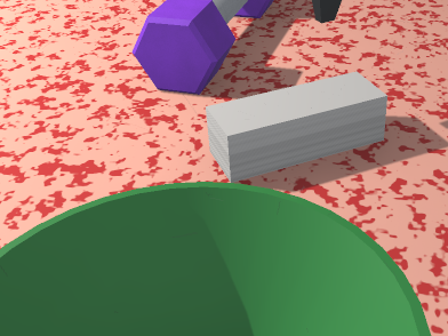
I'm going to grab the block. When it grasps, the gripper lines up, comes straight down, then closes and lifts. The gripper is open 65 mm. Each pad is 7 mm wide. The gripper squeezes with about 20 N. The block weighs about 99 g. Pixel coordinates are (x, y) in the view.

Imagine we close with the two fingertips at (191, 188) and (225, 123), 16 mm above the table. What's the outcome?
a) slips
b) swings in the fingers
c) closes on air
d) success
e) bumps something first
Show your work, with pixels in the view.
Way in: a finger hits the block at (228, 101).
Answer: e
